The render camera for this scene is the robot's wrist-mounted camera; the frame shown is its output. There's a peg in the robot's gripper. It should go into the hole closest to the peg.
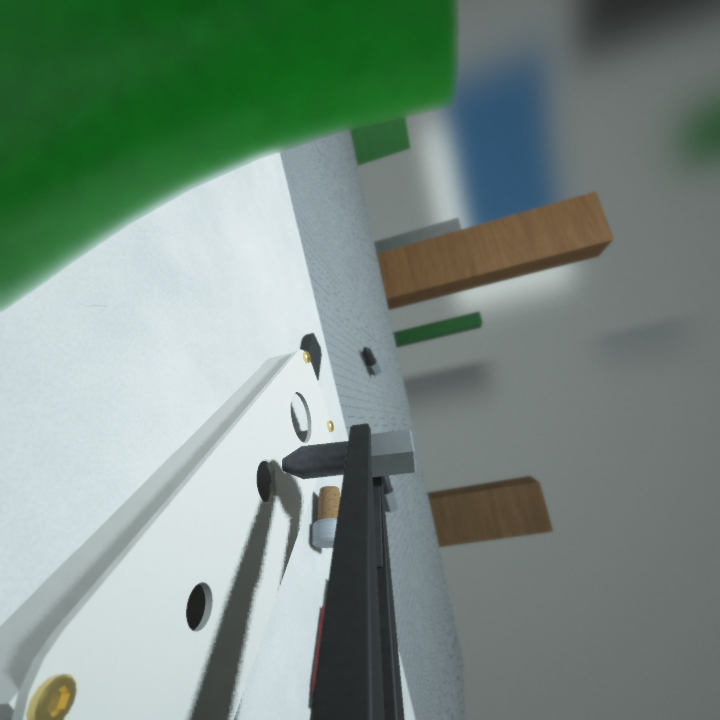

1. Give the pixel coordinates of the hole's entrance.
(267, 481)

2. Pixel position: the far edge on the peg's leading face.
(285, 464)

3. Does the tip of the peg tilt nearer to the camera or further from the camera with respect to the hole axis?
Nearer

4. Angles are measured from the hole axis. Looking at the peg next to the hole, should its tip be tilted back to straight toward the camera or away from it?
Its tip should be tilted back away from the camera.

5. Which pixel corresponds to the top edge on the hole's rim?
(265, 460)

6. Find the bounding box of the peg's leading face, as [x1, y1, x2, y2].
[281, 458, 285, 471]

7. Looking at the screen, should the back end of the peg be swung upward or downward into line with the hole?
upward

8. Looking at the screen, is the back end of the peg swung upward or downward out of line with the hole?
downward

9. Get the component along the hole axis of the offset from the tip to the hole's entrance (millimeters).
5.2

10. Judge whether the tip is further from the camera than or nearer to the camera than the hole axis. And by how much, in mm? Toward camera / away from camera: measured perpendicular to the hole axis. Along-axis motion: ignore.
1.7 mm further

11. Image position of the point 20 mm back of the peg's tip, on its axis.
(346, 457)

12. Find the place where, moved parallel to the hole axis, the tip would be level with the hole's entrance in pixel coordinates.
(268, 467)

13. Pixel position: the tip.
(283, 464)

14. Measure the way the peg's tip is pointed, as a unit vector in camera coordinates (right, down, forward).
[-0.99, 0.11, 0.01]
